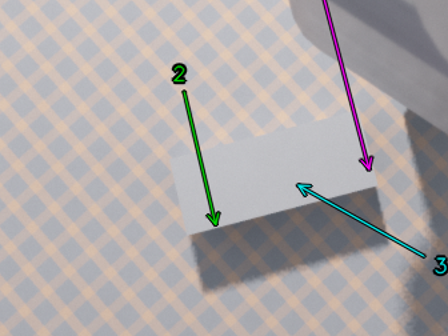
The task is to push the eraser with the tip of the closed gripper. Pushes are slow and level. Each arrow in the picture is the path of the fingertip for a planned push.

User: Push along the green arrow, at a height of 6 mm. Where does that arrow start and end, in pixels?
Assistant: From [184, 91] to [215, 224]

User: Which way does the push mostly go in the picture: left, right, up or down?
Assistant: down

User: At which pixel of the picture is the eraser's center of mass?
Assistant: [275, 172]

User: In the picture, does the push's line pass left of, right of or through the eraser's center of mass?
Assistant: Left of it

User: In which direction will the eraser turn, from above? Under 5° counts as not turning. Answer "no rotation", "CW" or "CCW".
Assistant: CCW
